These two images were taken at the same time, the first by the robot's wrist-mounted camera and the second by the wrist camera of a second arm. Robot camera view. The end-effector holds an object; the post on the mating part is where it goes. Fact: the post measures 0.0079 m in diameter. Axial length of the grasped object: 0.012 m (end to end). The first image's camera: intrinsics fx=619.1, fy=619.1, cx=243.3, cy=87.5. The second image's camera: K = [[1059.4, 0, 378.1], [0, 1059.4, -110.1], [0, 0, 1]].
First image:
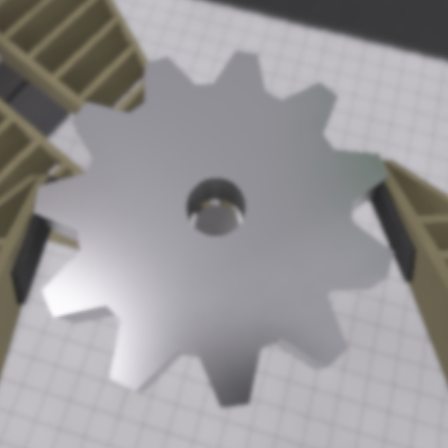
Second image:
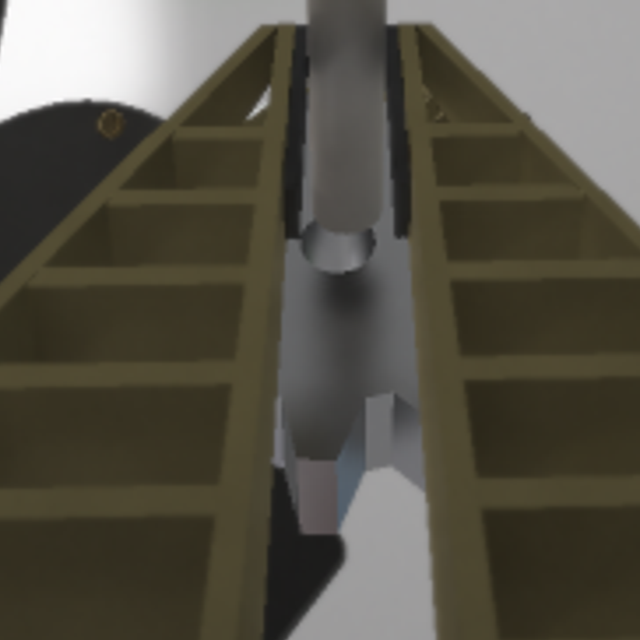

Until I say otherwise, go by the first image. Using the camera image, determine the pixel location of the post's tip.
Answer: (216, 226)
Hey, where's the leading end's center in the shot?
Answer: (216, 226)
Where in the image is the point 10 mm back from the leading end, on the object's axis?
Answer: (216, 210)
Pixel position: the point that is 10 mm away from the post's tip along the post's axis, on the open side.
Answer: (216, 211)
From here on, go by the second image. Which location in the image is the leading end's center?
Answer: (337, 241)
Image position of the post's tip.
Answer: (347, 207)
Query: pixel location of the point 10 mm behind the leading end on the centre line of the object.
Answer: (338, 299)
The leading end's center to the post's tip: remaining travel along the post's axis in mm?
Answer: 7 mm
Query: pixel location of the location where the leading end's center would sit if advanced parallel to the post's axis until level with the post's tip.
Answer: (337, 200)
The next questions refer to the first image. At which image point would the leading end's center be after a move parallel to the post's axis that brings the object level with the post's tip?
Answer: (217, 234)
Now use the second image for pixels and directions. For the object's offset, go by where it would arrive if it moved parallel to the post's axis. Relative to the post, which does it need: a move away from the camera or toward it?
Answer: toward
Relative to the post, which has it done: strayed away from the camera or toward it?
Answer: away
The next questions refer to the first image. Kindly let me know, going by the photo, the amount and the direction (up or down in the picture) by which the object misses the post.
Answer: Down, 2 mm
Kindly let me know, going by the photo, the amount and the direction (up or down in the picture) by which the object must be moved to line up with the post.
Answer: Up, 2 mm
